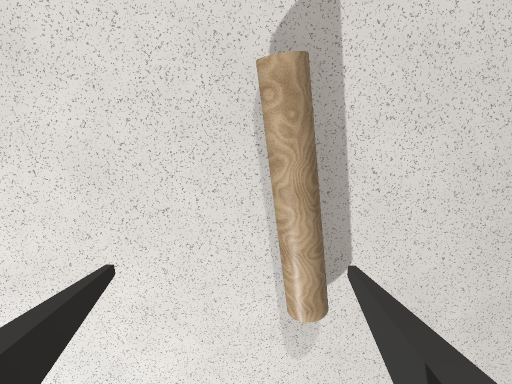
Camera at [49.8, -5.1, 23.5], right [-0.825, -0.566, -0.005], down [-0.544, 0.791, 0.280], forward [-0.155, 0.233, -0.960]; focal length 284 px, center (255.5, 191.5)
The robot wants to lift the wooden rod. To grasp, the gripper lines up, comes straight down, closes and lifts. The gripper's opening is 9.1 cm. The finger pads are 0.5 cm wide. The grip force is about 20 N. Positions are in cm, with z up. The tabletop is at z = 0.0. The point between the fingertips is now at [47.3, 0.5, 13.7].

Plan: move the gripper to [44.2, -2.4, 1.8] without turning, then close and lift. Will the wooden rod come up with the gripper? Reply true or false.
true
